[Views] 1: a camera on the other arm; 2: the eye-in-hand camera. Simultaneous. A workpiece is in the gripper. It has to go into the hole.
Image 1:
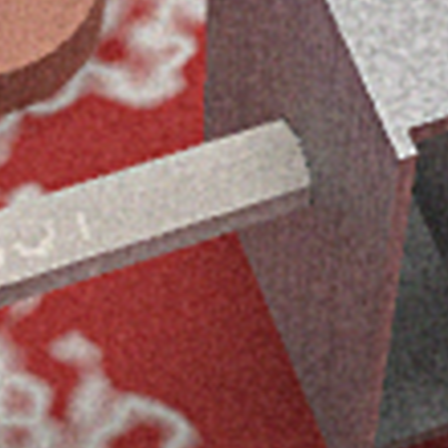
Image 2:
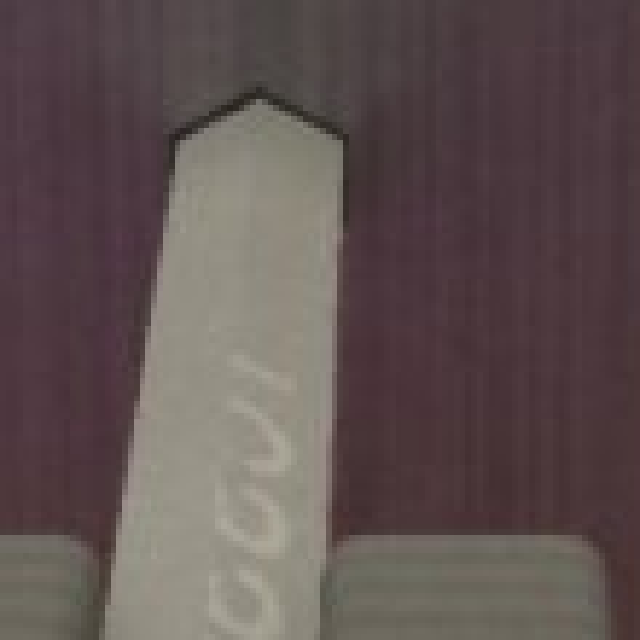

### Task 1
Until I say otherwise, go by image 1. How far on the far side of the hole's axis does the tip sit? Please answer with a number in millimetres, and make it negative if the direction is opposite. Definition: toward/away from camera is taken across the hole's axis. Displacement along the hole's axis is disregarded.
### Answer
0.1
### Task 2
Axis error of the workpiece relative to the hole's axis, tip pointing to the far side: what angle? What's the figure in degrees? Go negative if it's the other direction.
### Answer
0
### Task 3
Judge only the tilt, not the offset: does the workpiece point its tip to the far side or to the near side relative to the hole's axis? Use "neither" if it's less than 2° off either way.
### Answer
neither
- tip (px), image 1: (296, 162)
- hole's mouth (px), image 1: (297, 160)
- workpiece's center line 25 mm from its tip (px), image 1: (59, 239)
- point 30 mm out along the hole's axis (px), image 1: (11, 253)
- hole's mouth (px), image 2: (259, 181)
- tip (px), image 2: (261, 184)
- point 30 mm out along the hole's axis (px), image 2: (223, 557)
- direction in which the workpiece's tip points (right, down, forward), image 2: [0.00, -0.29, 0.96]
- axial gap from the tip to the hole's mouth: 0.2 mm
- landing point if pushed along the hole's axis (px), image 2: (261, 183)
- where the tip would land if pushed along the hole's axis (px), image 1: (298, 161)
